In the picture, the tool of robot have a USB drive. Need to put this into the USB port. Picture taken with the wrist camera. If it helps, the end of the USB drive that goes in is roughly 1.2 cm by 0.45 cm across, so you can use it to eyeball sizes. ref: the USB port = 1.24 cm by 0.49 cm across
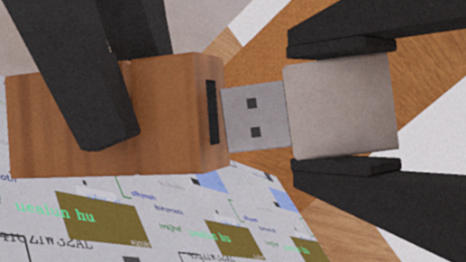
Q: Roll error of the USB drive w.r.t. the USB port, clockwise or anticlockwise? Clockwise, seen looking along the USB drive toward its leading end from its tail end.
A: Anticlockwise
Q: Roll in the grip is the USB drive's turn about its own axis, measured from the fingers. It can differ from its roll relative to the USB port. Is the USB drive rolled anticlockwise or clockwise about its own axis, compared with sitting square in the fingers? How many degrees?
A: 4 degrees anticlockwise
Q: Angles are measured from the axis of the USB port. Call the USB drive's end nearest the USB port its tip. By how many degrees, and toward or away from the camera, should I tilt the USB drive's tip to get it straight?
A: 9 degrees, away from the camera.
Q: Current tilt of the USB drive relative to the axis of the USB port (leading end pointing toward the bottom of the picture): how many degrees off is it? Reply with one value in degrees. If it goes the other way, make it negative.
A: 3
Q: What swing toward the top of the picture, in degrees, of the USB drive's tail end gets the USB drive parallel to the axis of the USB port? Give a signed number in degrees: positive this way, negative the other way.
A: -3
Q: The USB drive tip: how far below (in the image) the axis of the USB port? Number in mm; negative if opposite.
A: 1.7
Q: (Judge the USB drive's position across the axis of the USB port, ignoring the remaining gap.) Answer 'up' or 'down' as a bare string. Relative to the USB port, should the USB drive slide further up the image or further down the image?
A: up
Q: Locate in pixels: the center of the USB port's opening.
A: (212, 112)
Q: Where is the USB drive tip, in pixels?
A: (225, 120)
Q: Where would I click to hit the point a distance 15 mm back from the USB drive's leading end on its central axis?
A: (306, 110)
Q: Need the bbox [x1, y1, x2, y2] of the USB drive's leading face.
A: [218, 88, 232, 153]
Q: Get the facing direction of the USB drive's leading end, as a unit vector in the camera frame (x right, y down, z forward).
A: [-0.96, 0.13, 0.23]
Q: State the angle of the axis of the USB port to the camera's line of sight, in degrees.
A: 67
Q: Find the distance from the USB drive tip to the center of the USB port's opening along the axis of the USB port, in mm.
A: 2.4
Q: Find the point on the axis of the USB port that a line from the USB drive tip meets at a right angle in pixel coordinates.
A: (224, 111)
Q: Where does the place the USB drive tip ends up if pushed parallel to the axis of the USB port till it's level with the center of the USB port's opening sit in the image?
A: (214, 121)
